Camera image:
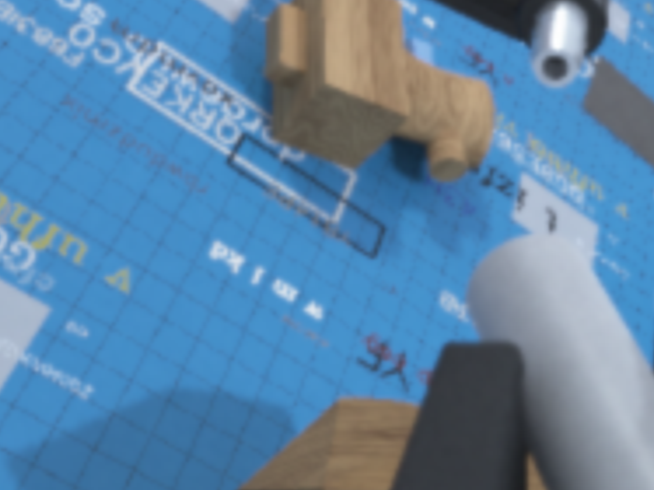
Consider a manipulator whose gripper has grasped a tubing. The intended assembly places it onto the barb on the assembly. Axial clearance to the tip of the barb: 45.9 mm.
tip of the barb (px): (555, 67)
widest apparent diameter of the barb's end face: 43 px
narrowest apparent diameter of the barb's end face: 39 px
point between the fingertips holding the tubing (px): (634, 414)
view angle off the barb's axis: 26°
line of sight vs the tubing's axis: 41°
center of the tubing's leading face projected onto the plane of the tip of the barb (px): (556, 80)
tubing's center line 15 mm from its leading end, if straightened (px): (512, 385)

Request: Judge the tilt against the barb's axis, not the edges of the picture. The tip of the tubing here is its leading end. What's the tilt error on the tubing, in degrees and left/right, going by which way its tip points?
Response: 22° left

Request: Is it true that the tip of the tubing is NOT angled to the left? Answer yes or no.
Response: no

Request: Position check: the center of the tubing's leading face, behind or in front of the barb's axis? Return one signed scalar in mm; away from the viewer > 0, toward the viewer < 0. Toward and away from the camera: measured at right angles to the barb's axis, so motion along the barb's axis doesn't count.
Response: 2

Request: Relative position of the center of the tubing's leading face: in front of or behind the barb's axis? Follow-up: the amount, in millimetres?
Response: 2 mm behind
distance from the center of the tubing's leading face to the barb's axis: 2 mm
